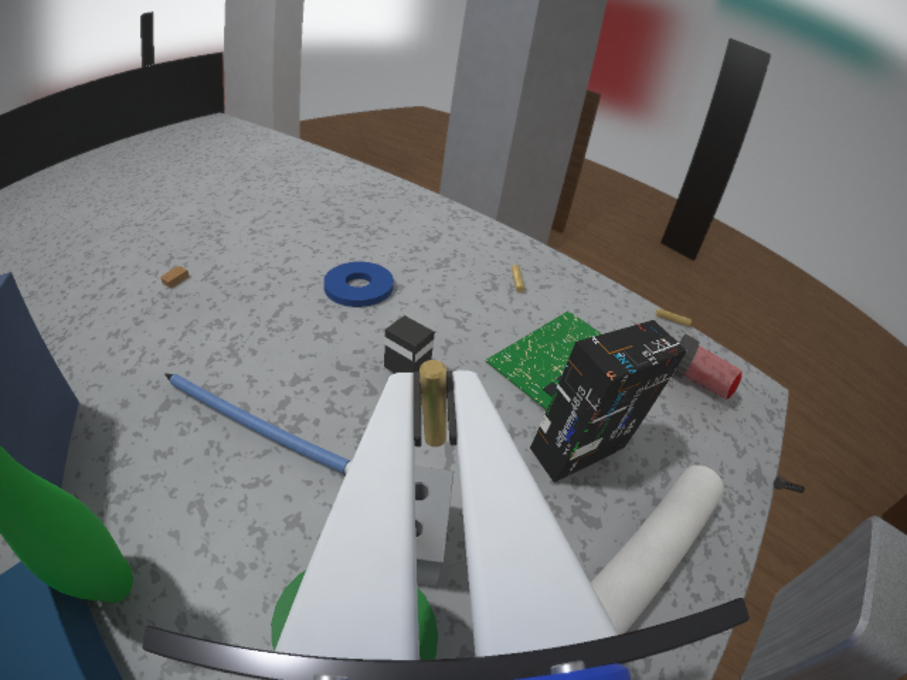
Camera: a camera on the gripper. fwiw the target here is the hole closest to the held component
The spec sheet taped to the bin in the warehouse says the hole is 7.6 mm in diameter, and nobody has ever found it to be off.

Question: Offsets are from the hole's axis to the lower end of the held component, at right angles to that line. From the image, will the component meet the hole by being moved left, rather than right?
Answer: Yes
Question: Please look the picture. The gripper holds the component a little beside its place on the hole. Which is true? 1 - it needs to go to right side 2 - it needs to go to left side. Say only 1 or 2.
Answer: 2
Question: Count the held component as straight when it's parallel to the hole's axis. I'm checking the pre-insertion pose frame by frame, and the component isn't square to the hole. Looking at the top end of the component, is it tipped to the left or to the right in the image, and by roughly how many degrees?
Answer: To the left, about 6°
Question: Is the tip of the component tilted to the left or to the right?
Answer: The tip is tilted to the right.
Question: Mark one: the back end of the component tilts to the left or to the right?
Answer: left
